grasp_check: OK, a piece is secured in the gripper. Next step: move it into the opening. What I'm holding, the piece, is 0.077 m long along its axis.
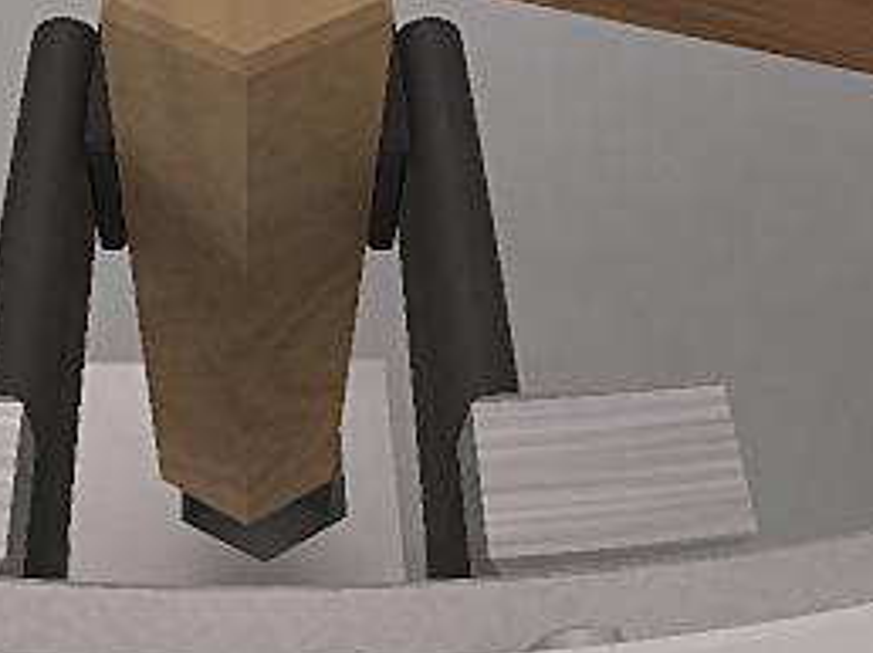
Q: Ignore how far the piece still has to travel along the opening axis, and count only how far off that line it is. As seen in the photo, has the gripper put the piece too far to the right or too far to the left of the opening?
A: It has put it too far to the left.

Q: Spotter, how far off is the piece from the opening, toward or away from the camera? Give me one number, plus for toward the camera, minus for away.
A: +3 mm

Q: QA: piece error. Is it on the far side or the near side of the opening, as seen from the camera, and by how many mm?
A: Near side, 3 mm
